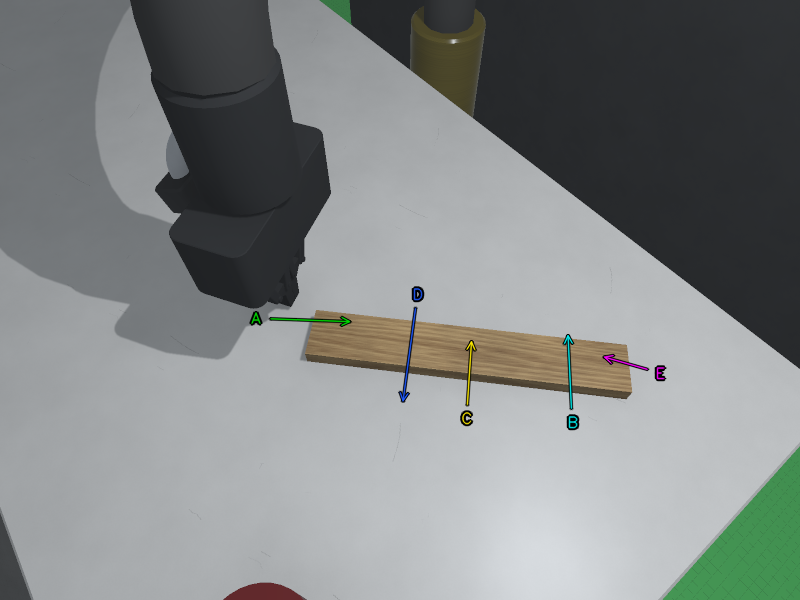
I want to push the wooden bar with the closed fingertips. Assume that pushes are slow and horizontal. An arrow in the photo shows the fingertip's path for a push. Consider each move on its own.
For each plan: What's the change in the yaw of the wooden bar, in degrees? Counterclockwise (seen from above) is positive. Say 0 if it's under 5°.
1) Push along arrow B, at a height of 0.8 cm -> 23
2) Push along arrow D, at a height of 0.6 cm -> 34
